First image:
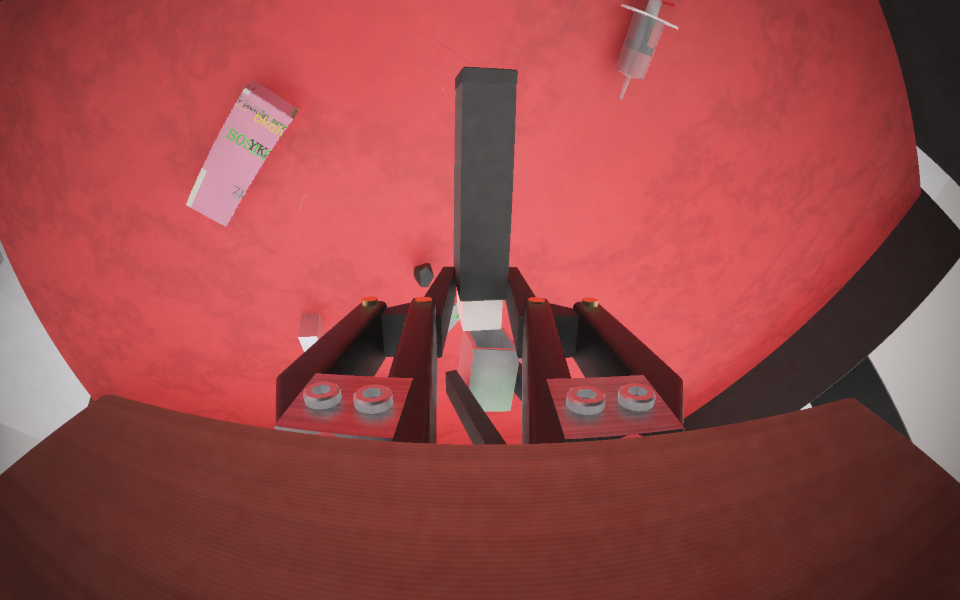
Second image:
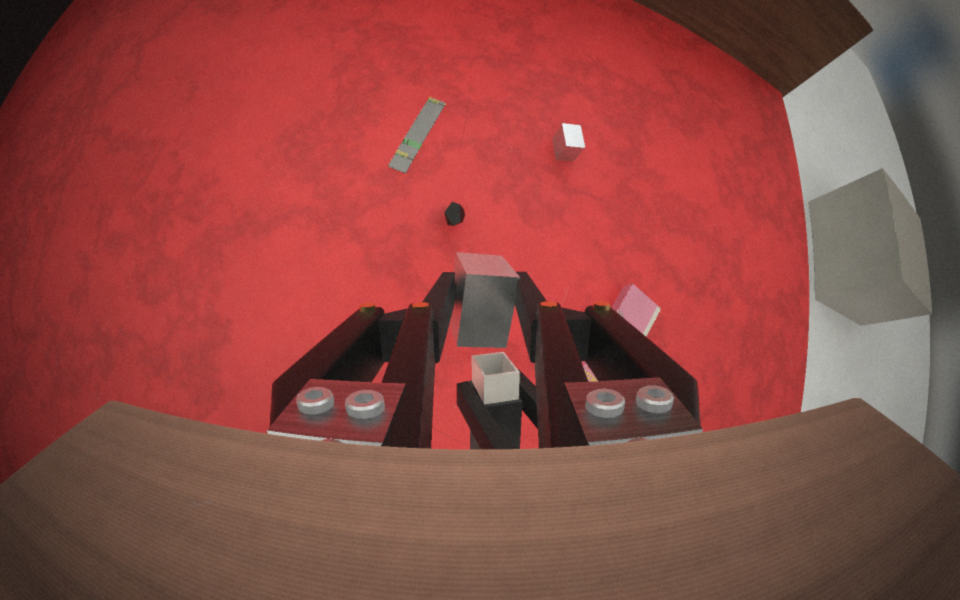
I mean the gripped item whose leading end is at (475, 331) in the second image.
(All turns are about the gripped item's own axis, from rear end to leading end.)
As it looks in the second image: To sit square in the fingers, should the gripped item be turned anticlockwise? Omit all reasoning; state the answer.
no
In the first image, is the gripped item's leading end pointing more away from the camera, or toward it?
toward
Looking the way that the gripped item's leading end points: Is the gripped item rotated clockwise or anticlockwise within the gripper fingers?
anticlockwise
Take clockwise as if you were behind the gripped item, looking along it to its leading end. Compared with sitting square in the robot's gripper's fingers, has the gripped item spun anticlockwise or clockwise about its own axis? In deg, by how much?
12° anticlockwise
